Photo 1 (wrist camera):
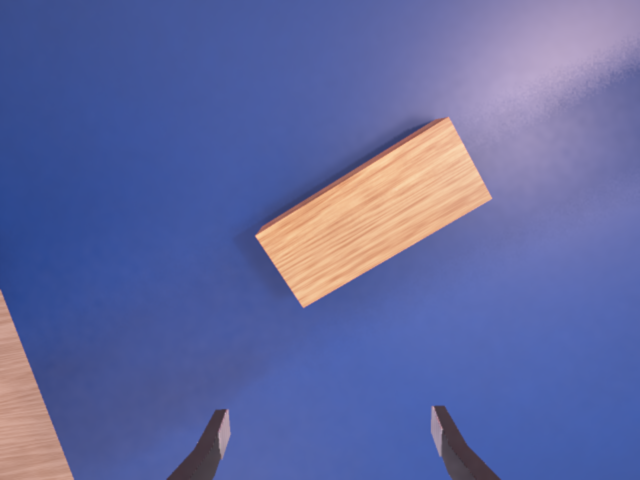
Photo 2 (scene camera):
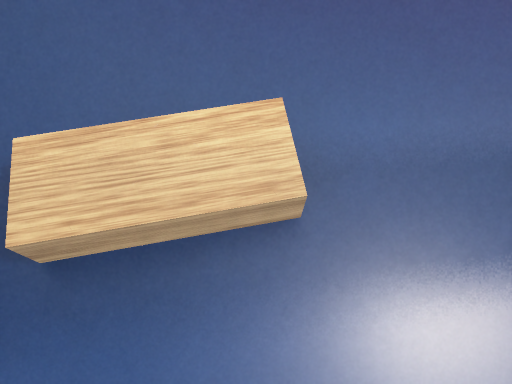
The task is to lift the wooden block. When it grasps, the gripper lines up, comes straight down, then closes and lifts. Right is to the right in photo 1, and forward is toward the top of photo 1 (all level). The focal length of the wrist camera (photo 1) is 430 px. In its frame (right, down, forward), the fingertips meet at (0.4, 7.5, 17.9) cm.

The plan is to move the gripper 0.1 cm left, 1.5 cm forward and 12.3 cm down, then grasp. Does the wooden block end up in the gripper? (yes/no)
no

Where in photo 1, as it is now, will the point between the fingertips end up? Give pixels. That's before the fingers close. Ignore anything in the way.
(327, 287)

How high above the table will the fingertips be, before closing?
0.4 cm

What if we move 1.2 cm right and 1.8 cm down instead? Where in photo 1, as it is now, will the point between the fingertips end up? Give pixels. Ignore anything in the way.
(355, 395)

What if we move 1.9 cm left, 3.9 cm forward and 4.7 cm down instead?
(291, 291)

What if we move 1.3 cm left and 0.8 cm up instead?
(297, 432)

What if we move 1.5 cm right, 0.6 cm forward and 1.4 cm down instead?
(362, 388)

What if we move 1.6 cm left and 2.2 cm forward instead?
(289, 372)

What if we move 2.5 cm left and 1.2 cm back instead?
(270, 444)
